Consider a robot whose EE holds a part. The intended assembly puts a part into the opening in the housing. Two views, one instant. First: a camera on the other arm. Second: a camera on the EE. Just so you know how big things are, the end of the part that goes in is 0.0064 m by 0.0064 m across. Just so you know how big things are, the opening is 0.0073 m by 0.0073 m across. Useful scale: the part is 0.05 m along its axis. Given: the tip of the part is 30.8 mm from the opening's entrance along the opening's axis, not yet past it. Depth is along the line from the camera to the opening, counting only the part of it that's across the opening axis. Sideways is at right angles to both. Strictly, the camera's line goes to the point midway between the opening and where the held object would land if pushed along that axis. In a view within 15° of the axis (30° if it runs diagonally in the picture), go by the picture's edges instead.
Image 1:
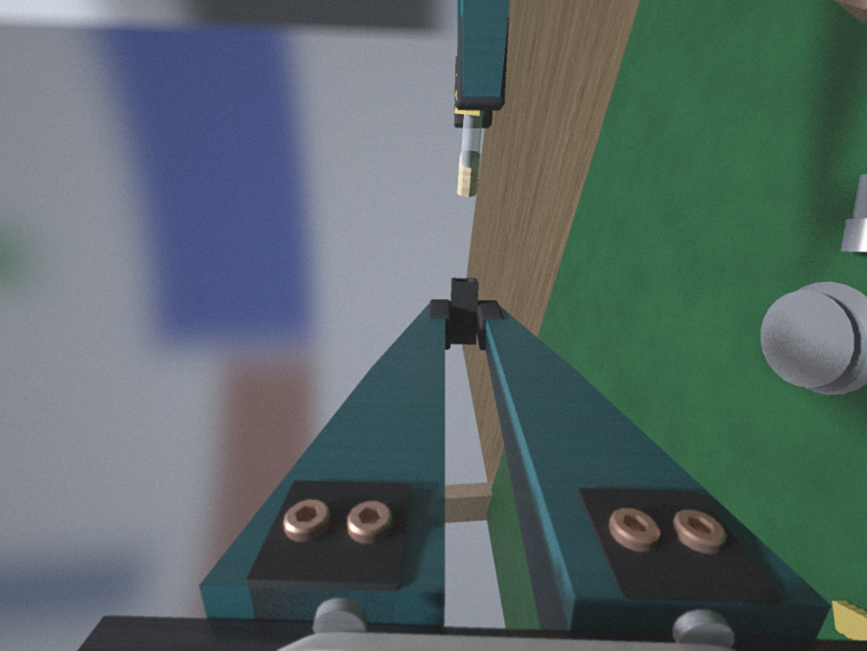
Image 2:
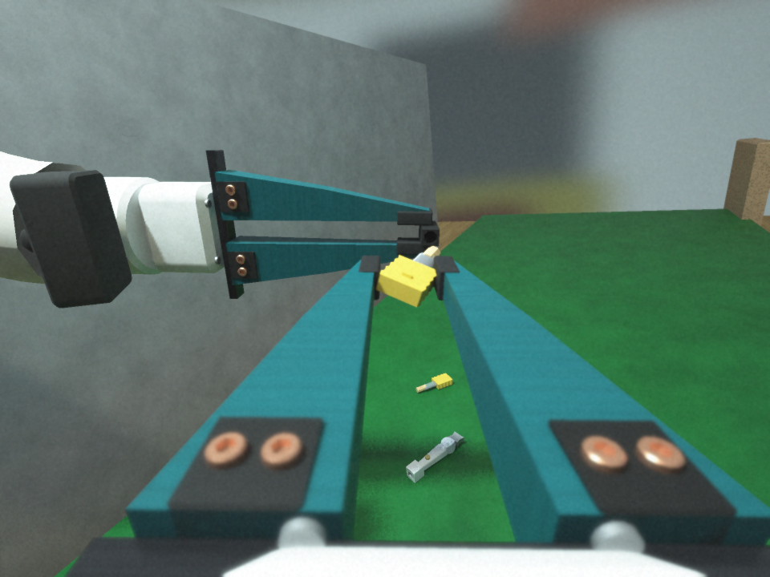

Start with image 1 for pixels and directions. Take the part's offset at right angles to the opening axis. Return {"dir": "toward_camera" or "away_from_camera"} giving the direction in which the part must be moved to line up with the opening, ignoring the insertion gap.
{"dir": "away_from_camera"}
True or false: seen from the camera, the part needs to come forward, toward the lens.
False
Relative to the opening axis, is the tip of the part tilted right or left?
left
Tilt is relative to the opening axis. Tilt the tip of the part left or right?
Right
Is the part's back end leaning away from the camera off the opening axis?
no
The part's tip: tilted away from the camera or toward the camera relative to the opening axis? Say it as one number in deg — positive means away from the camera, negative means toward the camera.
21.6
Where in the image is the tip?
(467, 193)
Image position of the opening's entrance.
(464, 280)
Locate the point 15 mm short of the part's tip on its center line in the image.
(470, 149)
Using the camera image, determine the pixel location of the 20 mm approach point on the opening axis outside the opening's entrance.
(466, 225)
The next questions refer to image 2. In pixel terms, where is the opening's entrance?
(430, 237)
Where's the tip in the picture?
(433, 252)
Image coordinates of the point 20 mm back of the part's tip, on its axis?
(421, 265)
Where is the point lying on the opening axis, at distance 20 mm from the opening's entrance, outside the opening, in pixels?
(434, 247)
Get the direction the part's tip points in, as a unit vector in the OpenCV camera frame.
[0.38, -0.37, 0.85]
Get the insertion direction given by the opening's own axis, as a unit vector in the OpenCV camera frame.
[0.01, -0.37, 0.93]
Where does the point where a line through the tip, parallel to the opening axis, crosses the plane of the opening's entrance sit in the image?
(428, 237)
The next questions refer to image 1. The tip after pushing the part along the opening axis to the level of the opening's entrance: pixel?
(464, 280)
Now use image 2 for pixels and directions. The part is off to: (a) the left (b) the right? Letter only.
a
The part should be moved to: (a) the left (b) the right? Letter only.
b
